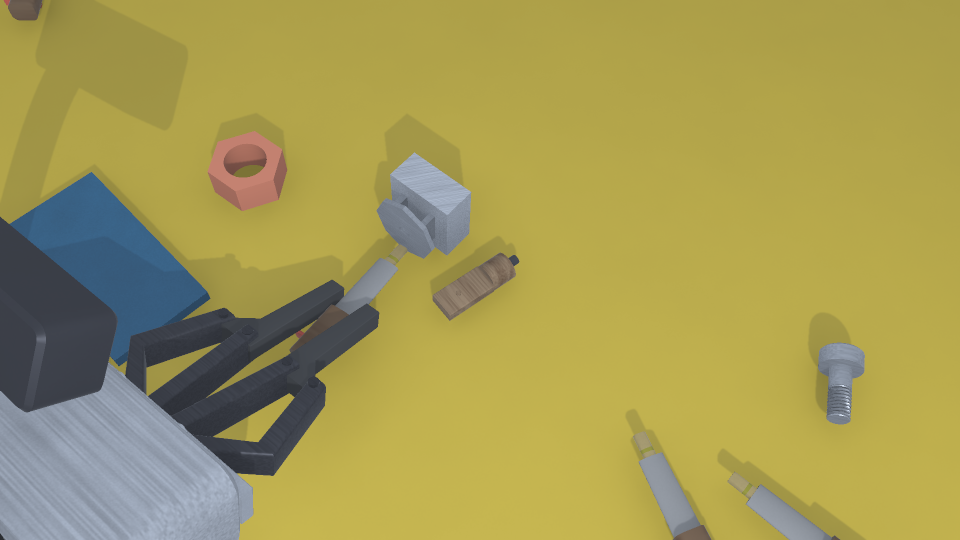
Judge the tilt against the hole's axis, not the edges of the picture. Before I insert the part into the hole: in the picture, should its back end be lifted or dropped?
Lifted

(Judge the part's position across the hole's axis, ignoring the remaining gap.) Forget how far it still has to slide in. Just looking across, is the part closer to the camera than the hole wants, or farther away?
farther away

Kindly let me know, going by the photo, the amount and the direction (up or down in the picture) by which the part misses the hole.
Down, 5.0 mm

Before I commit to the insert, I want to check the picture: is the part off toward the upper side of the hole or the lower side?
It's off toward the lower side in the picture.

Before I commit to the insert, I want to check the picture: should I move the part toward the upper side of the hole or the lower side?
Move it toward the upper side in the picture.
